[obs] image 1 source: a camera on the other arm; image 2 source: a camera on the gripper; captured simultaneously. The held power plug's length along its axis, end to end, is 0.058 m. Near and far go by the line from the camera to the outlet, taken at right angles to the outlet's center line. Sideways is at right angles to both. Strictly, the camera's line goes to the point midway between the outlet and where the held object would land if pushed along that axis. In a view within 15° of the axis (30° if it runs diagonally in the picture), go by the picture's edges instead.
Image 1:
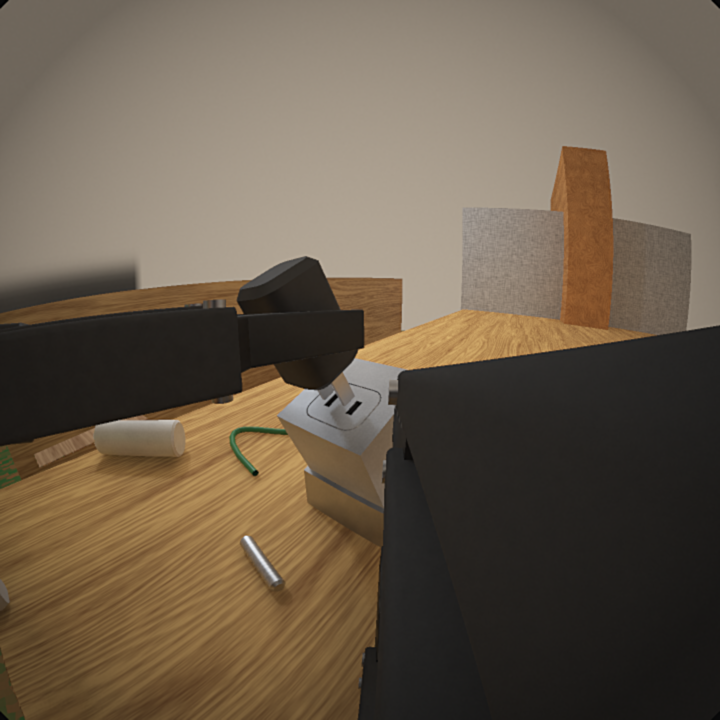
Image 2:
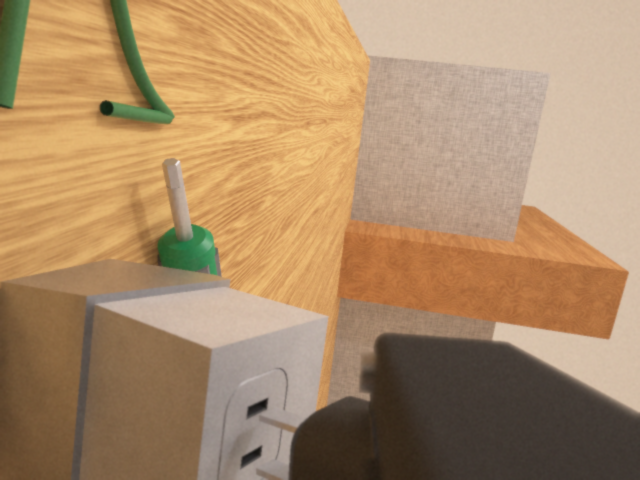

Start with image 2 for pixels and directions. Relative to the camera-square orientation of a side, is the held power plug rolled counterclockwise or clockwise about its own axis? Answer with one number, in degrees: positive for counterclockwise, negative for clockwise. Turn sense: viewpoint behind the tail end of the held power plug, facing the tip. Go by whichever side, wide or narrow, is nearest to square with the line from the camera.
28.8
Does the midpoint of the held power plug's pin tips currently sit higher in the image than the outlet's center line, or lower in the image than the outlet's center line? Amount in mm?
lower, 0.5 mm
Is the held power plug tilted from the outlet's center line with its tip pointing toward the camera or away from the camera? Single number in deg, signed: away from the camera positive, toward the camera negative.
4.9
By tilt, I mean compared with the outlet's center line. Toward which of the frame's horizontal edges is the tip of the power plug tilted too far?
Toward the bottom edge
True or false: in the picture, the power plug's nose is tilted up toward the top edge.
False
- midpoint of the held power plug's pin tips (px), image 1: x=338, y=398
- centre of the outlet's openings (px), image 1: x=342, y=403
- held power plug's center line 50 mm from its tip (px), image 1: x=282, y=291
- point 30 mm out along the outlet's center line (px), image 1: x=318, y=345
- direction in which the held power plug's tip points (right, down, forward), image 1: [0.36, 0.79, 0.50]
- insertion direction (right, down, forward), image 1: [0.26, 0.80, 0.54]
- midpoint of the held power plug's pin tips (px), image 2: x=265, y=439
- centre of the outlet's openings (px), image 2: x=254, y=432
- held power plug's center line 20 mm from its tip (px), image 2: x=334, y=465
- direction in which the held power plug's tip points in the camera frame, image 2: [-0.83, -0.06, 0.56]
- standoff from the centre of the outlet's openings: 4.0 mm
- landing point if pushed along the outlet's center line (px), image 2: x=252, y=433
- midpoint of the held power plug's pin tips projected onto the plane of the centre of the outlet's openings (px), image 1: x=341, y=405
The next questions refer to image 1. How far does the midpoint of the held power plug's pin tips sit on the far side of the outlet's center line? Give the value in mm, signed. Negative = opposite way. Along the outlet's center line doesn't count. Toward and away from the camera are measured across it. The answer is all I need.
-0.5
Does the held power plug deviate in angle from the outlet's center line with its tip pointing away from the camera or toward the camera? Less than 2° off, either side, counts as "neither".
toward
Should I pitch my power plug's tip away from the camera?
Yes.
